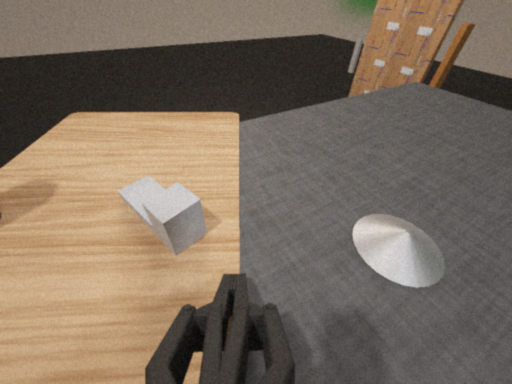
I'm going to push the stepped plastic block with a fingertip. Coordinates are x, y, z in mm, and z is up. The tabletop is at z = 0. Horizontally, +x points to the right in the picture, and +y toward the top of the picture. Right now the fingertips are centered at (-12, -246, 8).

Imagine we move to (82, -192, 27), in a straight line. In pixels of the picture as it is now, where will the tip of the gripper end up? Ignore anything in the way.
(345, 216)

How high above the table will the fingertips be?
27 mm

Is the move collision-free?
Yes
